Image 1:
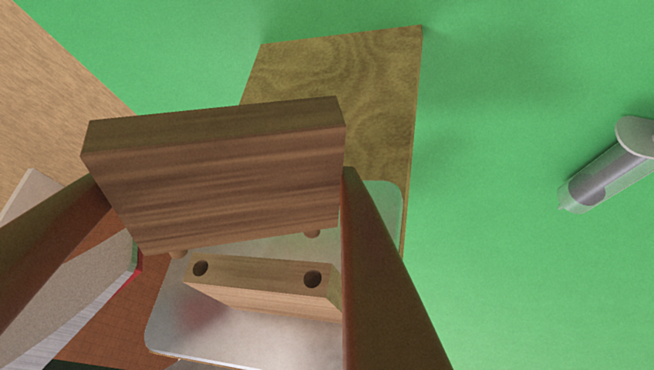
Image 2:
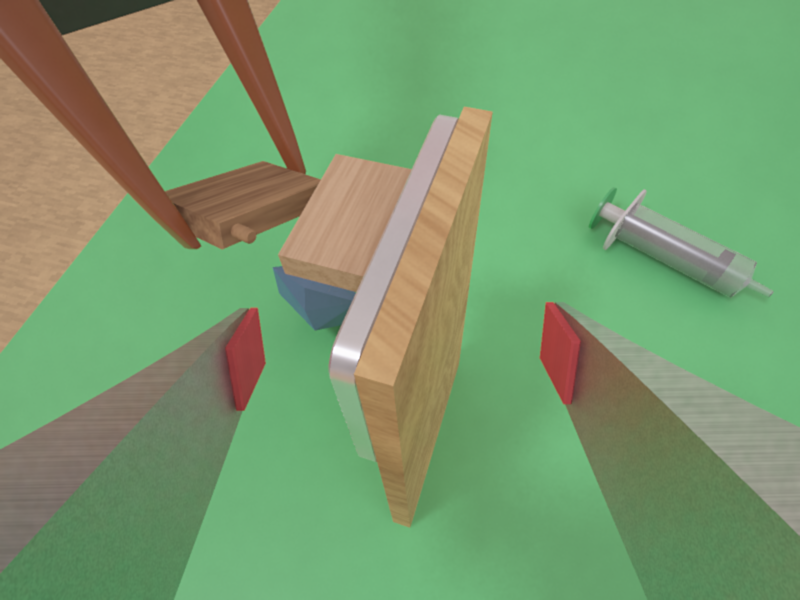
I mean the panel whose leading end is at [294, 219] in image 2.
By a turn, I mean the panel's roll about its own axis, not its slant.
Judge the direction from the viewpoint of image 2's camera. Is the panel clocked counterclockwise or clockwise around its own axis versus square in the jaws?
clockwise
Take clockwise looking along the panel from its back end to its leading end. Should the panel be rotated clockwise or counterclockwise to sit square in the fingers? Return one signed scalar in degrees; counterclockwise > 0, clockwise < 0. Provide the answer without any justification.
-13
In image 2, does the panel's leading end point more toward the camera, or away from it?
toward
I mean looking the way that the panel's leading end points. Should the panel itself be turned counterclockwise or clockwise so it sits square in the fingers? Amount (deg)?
13° clockwise
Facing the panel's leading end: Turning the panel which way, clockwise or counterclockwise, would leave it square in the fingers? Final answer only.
counterclockwise
